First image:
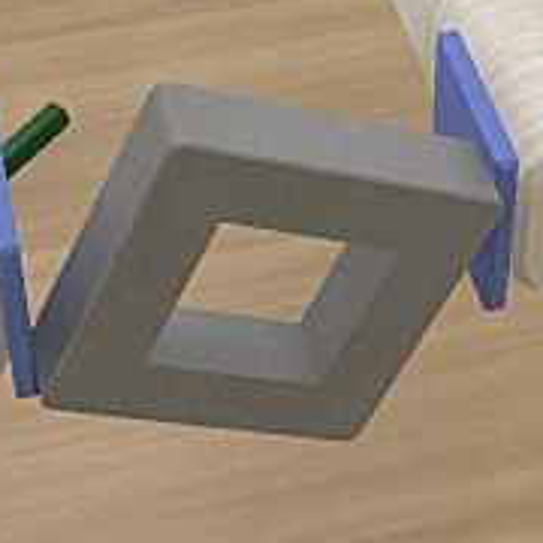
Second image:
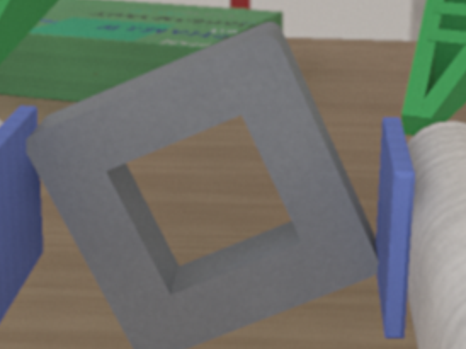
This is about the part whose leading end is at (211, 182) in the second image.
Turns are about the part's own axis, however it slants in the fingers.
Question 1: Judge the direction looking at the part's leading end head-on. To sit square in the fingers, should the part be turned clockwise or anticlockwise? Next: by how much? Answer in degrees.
anticlockwise, 25.3 degrees
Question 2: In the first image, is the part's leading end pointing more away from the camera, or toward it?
toward
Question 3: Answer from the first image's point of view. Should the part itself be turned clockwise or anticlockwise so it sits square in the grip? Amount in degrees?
anticlockwise, 25.3 degrees
